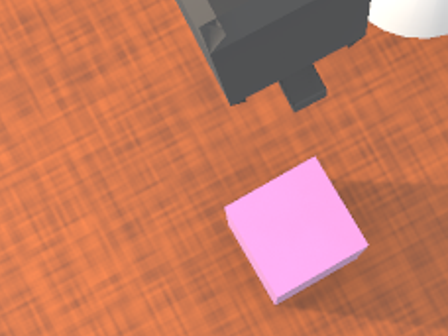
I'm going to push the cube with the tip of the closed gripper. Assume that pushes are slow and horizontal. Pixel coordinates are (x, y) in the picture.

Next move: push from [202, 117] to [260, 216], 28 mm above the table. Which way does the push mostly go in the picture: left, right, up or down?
down

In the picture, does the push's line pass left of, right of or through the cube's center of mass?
Left of it

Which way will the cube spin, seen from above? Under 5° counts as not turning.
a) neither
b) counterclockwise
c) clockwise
b
